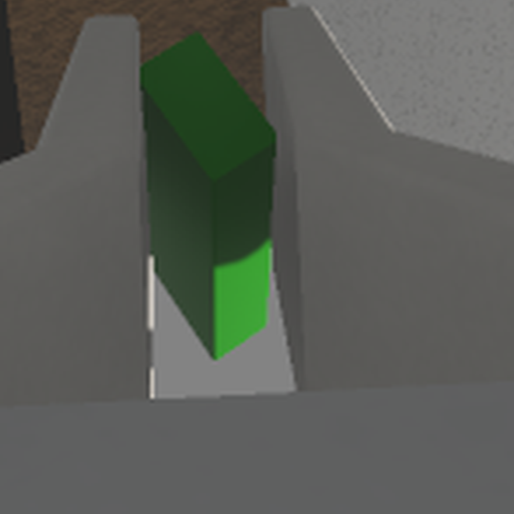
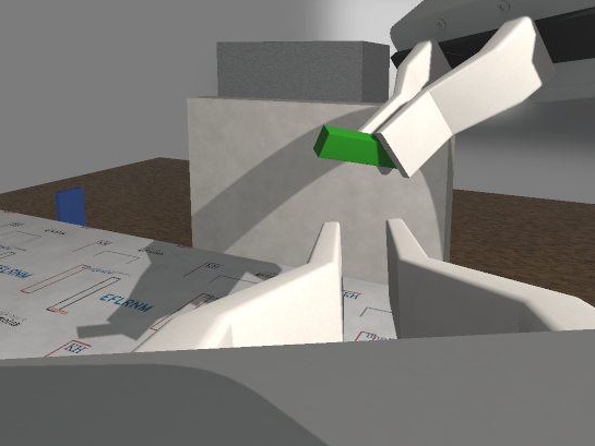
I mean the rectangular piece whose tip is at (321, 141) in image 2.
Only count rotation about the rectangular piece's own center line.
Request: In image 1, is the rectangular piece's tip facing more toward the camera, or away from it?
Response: away
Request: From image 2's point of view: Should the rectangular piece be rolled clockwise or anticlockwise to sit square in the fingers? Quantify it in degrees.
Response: anticlockwise, 31°
